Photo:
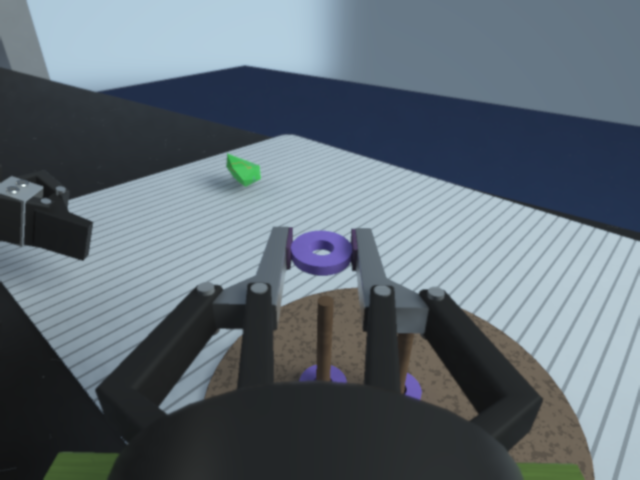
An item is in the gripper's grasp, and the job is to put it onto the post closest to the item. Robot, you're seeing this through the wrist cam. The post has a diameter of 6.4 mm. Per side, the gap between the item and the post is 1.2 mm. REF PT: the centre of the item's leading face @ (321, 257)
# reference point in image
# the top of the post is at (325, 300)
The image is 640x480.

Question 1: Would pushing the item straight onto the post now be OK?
Not yet. Tilt the item's top 3° to the far side, pivoting on its lower end. Move the item 2.1 mm right and 3.9 mm to the far side. Then guide it straight on.
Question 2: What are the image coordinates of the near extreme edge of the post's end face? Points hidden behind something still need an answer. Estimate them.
(325, 306)
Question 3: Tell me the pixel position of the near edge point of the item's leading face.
(320, 276)
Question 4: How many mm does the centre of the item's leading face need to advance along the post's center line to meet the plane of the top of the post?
23.2 mm
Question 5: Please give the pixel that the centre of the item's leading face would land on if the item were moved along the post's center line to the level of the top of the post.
(320, 307)
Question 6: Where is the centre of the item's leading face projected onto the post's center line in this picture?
(327, 251)
